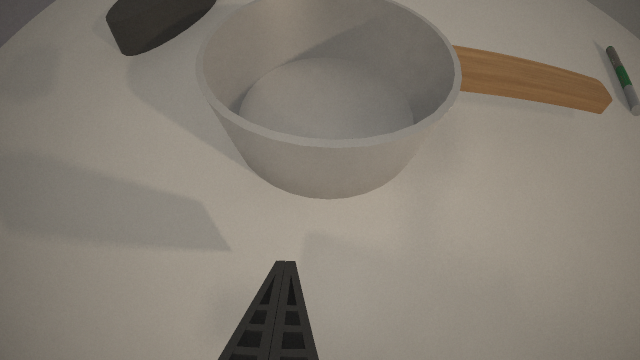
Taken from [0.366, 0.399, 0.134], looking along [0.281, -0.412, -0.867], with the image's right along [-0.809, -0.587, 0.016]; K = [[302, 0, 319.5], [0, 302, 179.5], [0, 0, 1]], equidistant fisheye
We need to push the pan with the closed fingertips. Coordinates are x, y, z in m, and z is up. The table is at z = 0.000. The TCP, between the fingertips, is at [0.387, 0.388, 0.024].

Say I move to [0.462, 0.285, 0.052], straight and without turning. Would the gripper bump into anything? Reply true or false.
true

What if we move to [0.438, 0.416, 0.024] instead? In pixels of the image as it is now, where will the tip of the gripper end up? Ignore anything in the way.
[149, 252]

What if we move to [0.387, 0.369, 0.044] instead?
[316, 221]

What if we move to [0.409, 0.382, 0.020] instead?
[254, 236]

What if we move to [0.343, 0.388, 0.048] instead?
[405, 348]
